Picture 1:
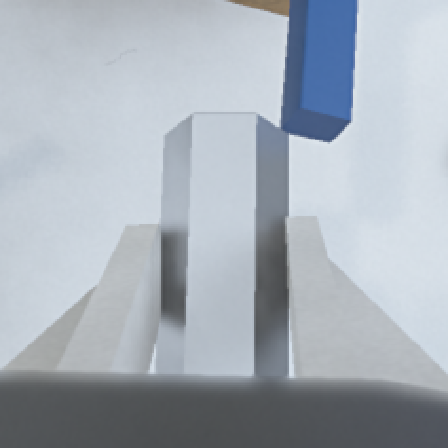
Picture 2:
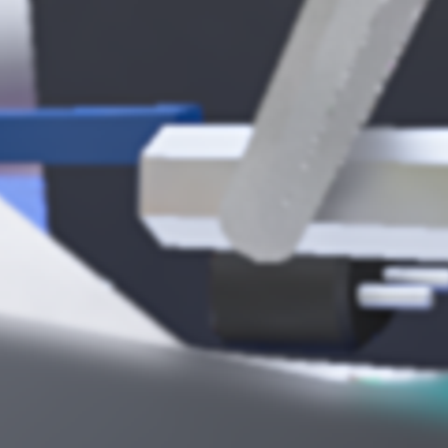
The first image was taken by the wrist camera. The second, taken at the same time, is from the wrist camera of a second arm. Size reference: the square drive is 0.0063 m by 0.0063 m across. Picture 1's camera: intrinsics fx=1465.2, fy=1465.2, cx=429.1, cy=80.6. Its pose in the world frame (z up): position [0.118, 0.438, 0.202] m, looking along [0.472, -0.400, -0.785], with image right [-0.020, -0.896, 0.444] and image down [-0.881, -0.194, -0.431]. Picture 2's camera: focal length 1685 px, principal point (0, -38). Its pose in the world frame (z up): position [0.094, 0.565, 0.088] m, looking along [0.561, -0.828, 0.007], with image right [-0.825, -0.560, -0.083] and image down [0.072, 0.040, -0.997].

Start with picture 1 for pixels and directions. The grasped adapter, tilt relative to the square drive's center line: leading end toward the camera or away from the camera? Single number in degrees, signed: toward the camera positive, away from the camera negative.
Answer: 3
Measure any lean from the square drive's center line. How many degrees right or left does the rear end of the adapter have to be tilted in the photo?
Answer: 4° left.
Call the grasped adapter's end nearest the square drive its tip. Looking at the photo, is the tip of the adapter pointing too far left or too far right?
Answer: It's pointing too far left.
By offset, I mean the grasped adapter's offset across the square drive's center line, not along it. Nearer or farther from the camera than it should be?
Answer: farther
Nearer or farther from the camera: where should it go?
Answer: nearer
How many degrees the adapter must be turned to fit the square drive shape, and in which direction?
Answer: 22° clockwise
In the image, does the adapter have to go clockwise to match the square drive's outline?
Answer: Yes.
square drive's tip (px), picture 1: (315, 126)
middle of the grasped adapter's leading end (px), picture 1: (226, 132)
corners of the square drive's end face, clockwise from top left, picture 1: (299, 107), (353, 120), (330, 143), (278, 131)
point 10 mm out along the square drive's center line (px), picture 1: (310, 208)
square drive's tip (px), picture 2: (190, 134)
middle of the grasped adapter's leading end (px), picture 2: (162, 185)
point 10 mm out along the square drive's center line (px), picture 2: (263, 134)
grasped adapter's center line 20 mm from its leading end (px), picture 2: (324, 190)
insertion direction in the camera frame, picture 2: [-0.80, 0.07, 0.60]
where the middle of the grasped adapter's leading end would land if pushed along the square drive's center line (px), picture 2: (157, 185)
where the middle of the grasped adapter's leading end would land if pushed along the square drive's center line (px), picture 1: (227, 126)
